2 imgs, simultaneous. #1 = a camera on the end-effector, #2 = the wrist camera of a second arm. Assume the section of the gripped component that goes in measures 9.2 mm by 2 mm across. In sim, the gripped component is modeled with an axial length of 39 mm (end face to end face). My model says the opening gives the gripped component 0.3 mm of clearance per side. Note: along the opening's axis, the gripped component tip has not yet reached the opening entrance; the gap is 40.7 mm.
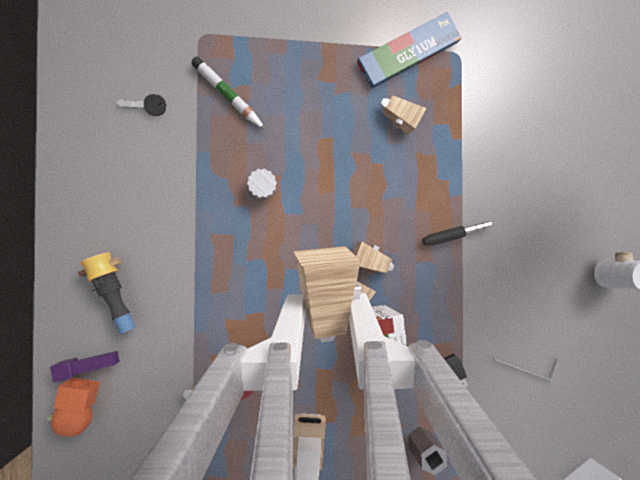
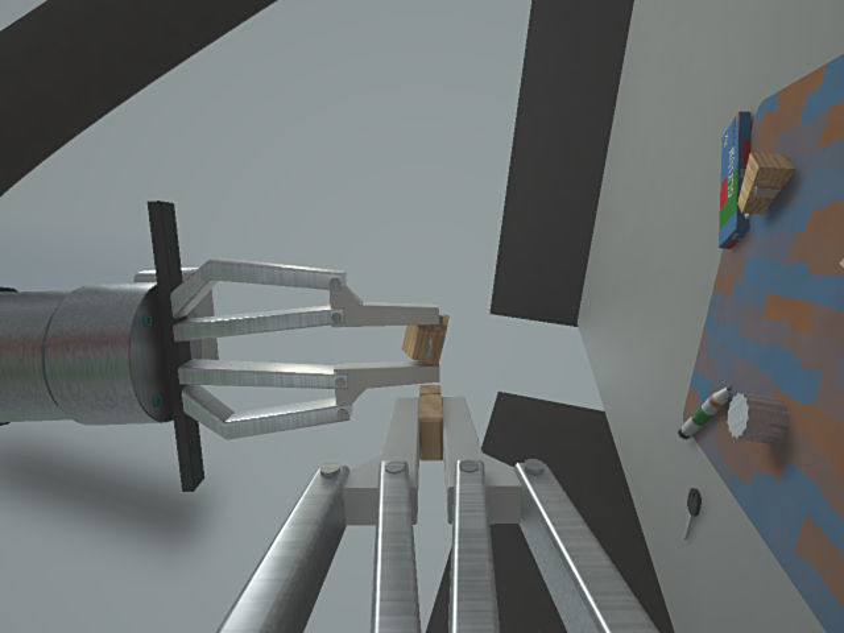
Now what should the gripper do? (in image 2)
Swing the gripped component's tail end 3° right and 5° toward the camera, pivoting on its tip. Turn it 15° clockwise, as seen from its tail end. Shift the gripped component 4.9 mm away from the camera. Then slide it straight in.
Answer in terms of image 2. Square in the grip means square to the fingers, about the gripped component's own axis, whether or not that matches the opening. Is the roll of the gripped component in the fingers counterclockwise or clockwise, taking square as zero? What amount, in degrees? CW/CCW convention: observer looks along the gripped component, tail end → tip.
counterclockwise, 15°
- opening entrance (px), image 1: [309, 420]
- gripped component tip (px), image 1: [327, 340]
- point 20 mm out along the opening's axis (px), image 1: [312, 382]
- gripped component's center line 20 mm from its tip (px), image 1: [326, 298]
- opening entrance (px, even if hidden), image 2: [430, 404]
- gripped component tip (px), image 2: [429, 351]
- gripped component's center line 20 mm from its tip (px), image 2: [427, 340]
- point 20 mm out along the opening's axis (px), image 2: [430, 381]
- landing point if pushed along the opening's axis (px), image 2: [430, 391]
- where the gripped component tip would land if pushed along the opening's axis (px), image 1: [320, 420]
